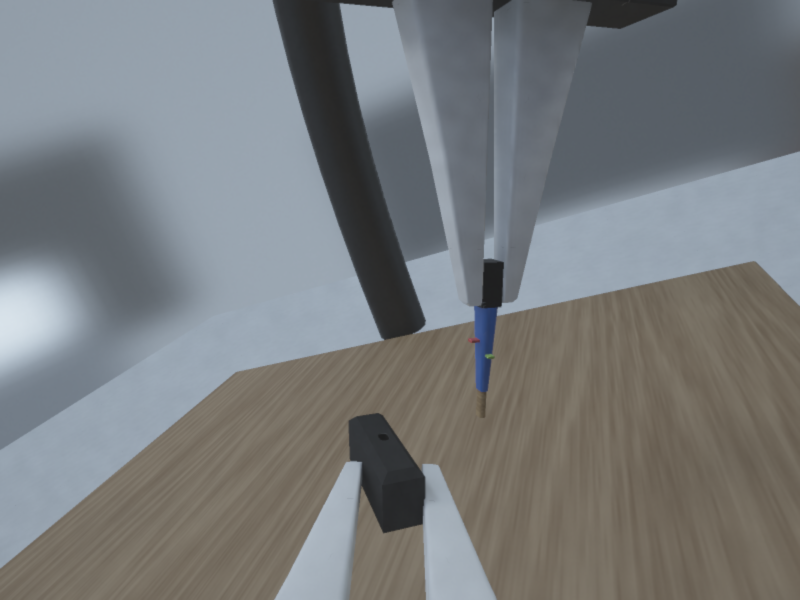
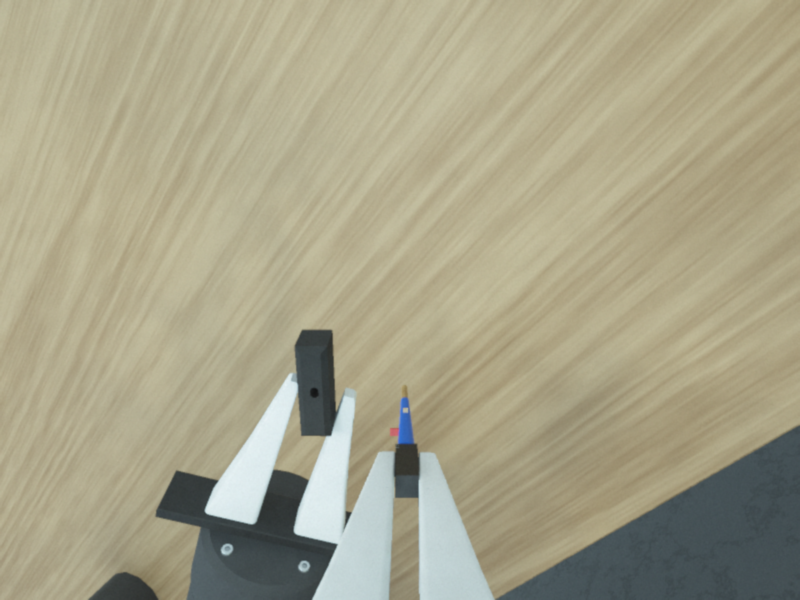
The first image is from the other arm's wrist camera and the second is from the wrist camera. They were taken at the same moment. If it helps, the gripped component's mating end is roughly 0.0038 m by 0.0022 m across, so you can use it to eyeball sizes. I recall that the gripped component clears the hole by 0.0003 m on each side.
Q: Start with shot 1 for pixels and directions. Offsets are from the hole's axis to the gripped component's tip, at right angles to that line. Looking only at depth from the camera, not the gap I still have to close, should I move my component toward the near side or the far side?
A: Toward the near side.
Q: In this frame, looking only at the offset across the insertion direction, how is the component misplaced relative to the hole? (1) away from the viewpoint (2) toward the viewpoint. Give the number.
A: 1
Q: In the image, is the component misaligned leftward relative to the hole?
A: No
